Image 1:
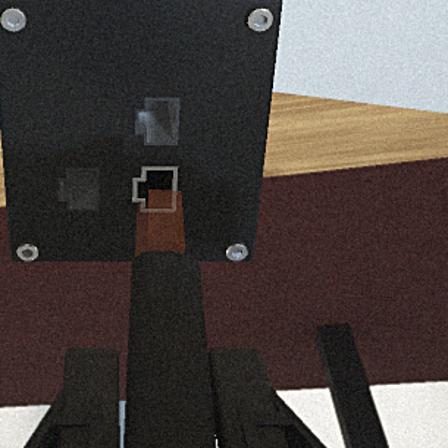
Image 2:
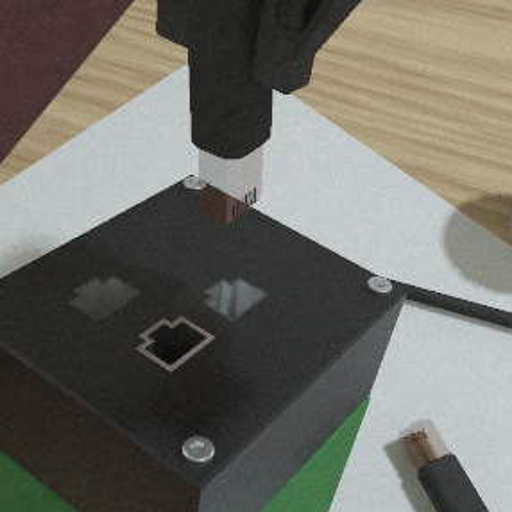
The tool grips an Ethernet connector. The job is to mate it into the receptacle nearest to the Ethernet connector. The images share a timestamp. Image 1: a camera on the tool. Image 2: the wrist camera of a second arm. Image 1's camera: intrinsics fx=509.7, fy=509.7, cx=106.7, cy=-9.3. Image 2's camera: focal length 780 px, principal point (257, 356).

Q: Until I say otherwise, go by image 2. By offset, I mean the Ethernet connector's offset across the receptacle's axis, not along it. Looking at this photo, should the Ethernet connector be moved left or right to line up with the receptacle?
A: It should be moved right.

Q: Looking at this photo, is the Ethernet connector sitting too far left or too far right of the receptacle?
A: It's sitting too far left.

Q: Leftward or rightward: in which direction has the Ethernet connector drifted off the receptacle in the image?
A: Leftward

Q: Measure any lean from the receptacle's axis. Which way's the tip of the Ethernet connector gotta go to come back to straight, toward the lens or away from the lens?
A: Toward

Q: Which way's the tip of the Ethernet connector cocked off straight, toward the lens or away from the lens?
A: Away

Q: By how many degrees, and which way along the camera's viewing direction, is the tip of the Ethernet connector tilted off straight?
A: 2° away from the camera

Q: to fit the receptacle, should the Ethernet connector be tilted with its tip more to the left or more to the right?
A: left

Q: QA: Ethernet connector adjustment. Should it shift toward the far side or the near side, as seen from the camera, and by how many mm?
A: Far side, 2.8 mm

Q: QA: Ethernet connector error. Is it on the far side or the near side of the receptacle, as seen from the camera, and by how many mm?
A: Near side, 2.8 mm

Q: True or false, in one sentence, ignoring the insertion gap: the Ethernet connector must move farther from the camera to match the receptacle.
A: True, it must move farther from the camera.
